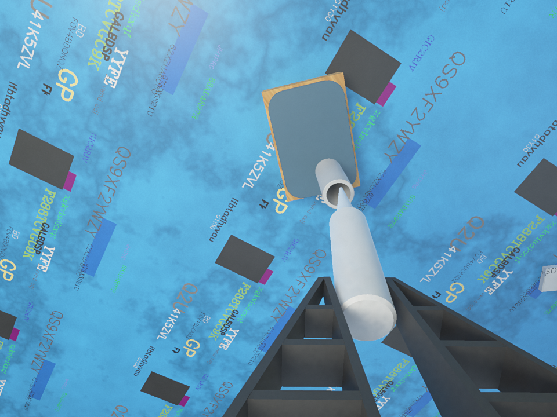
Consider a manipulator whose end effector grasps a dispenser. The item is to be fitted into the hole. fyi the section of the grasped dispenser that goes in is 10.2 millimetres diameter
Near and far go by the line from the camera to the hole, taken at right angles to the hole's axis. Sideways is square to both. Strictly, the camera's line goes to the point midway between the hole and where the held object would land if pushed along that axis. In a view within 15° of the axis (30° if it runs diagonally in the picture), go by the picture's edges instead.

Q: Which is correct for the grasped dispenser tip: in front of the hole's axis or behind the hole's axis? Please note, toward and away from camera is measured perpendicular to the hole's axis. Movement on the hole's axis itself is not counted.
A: In front

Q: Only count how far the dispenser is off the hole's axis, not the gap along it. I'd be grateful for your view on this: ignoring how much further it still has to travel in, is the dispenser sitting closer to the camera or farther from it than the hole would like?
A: closer

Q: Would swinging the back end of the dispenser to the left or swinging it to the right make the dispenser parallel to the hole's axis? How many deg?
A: Right, 5°

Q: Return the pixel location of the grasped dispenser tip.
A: (340, 189)

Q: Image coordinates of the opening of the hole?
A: (338, 194)

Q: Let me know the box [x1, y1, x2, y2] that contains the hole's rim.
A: [326, 182, 350, 205]

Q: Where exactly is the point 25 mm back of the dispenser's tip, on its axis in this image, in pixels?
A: (344, 206)

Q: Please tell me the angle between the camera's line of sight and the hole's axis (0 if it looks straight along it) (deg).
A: 22°

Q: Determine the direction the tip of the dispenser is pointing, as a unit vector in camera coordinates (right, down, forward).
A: [0.10, -0.38, 0.92]

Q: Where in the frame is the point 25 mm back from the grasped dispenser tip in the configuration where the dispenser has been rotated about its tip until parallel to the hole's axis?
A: (349, 206)

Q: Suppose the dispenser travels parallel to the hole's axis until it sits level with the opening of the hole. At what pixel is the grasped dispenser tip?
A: (338, 184)

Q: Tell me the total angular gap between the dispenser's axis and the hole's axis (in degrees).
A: 5°
